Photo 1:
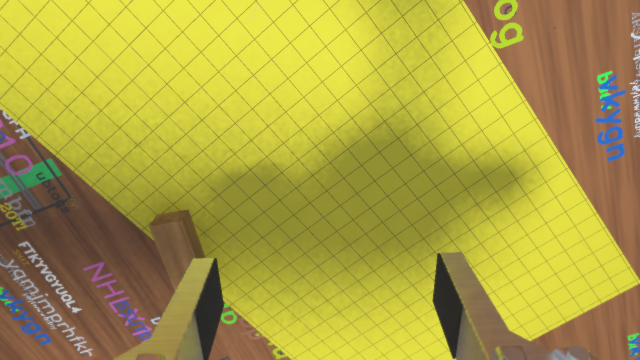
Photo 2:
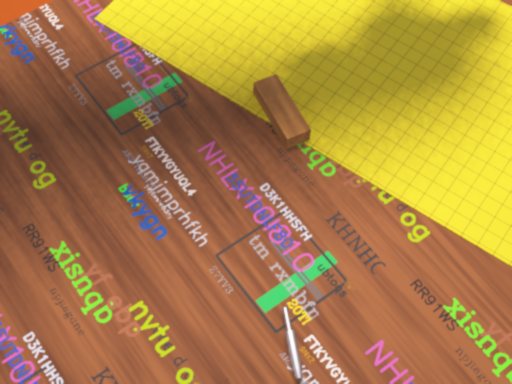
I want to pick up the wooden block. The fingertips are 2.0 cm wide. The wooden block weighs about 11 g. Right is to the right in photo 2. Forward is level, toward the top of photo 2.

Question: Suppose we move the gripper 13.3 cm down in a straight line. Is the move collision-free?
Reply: No.
